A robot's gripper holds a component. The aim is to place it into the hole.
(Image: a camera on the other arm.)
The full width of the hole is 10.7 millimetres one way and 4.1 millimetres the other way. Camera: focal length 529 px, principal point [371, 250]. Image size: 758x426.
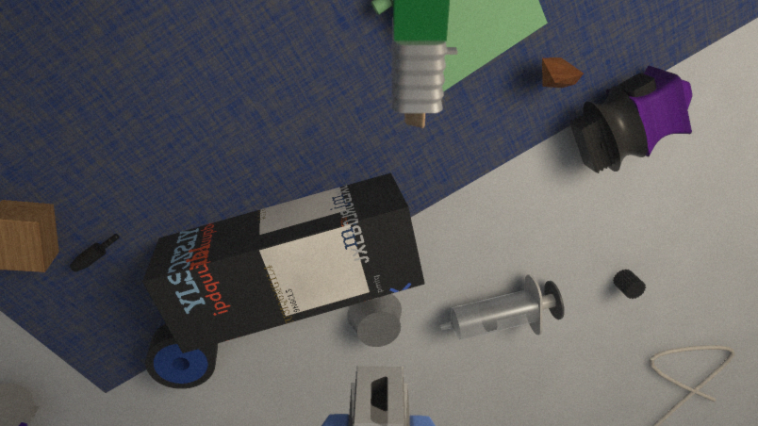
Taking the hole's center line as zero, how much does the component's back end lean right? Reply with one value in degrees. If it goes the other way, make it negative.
-0.1
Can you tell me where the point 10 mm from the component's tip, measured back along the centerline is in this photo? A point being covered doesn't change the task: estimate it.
[416, 60]
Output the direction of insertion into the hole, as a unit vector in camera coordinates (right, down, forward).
[0.00, 0.84, 0.54]
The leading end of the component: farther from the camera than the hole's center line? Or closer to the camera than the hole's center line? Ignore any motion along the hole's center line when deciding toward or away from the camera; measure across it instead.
farther
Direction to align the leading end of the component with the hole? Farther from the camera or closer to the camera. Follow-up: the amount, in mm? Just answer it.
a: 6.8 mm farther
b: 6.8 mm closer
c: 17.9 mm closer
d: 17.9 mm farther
b
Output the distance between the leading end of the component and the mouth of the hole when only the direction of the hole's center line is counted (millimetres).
64.5
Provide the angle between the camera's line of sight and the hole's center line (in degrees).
42.5
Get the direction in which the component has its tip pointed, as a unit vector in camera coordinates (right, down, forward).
[0.01, 0.79, 0.61]
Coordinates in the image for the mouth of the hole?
[379, 393]
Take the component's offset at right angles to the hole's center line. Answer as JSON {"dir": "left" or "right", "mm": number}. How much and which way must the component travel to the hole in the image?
{"dir": "left", "mm": 5.3}
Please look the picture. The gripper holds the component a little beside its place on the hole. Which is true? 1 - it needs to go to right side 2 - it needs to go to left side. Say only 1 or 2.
2
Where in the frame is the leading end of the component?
[413, 116]
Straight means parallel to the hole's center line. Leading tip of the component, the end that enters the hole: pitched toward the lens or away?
Away
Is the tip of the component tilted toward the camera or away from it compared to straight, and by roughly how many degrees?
Away from the camera, 5.4°
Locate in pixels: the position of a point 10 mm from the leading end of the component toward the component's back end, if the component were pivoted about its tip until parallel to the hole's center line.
[416, 59]
